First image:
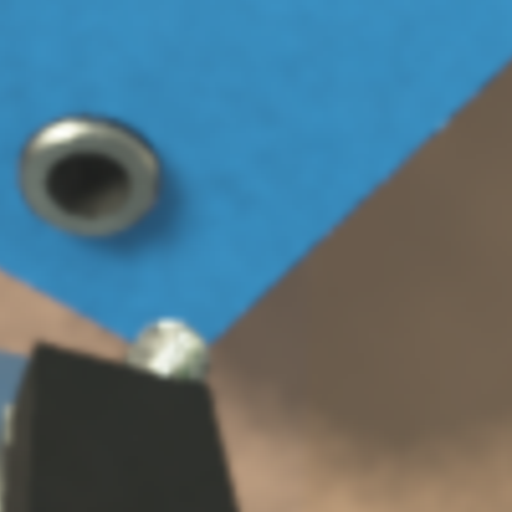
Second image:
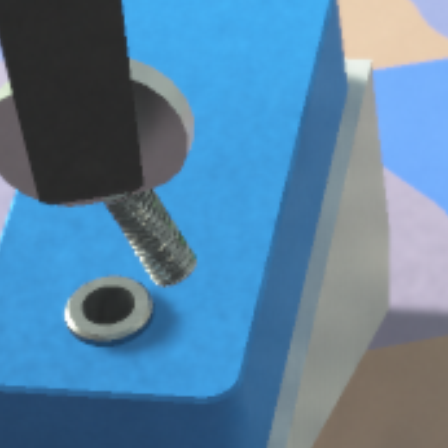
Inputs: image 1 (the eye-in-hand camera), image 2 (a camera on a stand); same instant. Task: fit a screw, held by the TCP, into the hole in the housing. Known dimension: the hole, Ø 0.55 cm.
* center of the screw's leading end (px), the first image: (173, 355)
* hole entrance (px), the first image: (88, 185)
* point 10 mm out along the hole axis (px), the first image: (77, 292)
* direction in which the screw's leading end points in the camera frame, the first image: [0.31, -0.48, 0.82]
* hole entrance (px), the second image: (108, 305)
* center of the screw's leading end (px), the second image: (175, 270)
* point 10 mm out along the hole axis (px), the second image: (93, 237)
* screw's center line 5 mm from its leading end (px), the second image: (153, 234)
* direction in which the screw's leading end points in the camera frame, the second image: [0.41, 0.73, 0.55]
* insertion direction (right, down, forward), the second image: [0.07, 0.71, 0.70]
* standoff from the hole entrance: 8.0 mm
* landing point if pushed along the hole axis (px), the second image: (186, 325)
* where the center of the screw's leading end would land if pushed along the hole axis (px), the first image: (178, 269)

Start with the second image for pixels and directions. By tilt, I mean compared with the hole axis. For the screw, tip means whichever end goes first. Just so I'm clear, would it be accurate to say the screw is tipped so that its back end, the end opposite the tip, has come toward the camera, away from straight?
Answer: No

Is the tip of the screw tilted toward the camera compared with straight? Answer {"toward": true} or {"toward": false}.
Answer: {"toward": true}

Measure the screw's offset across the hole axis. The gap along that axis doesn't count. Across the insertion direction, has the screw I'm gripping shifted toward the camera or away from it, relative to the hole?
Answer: It has shifted toward the camera.

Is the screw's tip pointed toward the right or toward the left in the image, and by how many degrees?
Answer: Toward the right, 18°

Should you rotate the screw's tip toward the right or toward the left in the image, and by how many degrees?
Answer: Toward the left, 18°
